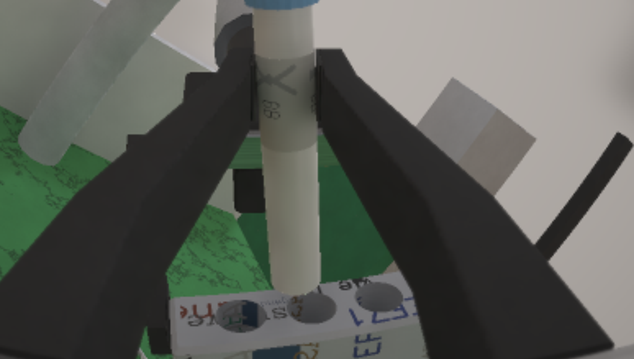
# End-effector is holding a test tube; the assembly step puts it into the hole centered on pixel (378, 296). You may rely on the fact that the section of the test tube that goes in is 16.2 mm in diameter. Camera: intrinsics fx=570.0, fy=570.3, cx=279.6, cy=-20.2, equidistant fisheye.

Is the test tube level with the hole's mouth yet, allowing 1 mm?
No
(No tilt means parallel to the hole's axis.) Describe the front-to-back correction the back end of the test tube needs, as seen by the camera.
Leaning away from the camera
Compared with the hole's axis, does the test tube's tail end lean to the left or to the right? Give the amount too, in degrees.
3 degrees left
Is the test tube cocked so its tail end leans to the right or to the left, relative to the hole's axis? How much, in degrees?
3 degrees left
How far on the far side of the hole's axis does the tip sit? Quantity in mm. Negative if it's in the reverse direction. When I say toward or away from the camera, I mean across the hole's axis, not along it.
-4.3
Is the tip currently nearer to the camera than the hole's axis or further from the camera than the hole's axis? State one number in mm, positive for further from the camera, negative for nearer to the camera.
-4.3
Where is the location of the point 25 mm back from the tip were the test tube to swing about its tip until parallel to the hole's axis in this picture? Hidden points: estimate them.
(297, 220)
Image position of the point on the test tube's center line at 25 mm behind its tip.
(293, 222)
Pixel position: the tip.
(295, 281)
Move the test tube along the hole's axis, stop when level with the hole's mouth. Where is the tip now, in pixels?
(295, 300)
